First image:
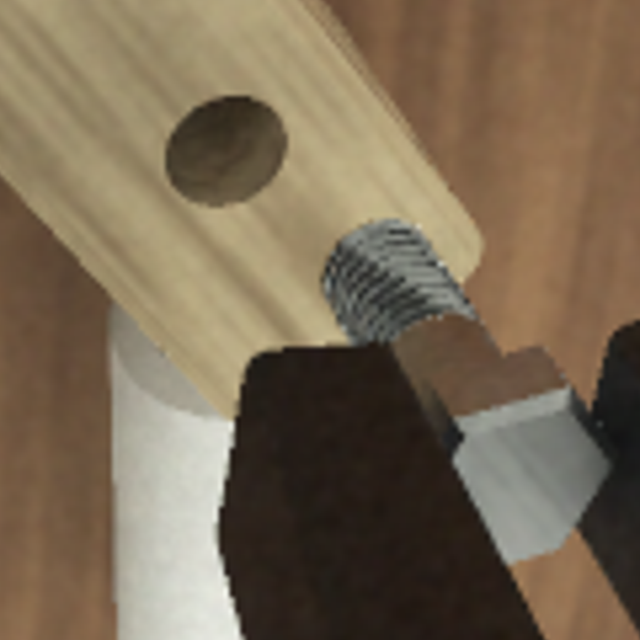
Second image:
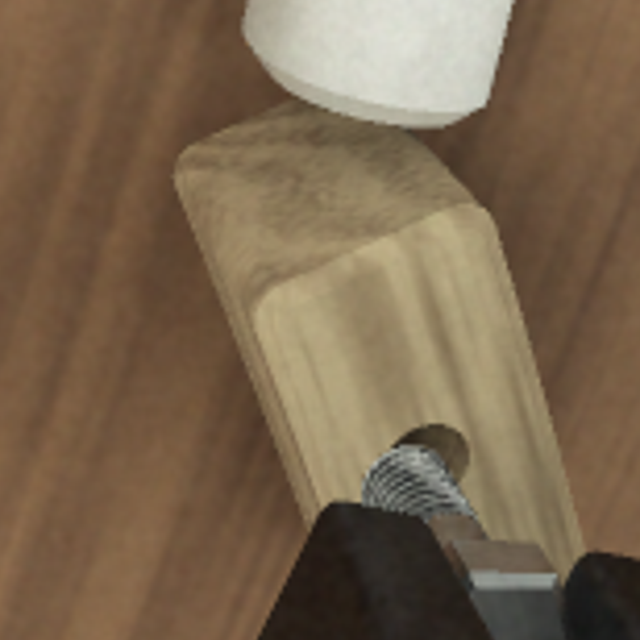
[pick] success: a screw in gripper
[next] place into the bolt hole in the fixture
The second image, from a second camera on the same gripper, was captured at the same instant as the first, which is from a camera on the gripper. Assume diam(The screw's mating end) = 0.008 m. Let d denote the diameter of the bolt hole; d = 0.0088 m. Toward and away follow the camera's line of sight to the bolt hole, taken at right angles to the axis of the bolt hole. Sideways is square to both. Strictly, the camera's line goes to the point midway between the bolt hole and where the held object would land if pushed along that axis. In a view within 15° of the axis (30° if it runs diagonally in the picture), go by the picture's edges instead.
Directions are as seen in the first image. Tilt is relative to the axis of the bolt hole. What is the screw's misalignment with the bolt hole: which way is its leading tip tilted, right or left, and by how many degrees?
Left, 1.5 degrees
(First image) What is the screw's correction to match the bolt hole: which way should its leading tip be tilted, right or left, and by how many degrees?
Right, 1.5 degrees
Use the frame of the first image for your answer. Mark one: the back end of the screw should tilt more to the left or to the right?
left
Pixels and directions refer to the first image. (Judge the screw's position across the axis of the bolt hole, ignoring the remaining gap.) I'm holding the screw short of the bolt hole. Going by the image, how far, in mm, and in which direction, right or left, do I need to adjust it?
5.1 mm, left
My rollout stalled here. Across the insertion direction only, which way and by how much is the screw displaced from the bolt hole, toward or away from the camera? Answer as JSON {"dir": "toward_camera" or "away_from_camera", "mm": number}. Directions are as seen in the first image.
{"dir": "away_from_camera", "mm": 6.8}
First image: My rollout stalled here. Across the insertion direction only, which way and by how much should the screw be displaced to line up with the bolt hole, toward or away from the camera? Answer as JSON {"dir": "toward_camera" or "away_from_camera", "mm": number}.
{"dir": "toward_camera", "mm": 6.8}
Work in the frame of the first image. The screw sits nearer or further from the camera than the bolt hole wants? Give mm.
Further, 6.8 mm.
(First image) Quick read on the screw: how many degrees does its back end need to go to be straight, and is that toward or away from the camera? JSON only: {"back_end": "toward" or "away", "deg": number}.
{"back_end": "toward", "deg": 2.0}
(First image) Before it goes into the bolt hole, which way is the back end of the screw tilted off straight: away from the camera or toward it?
The back end is tilted 2.0° away from the camera.
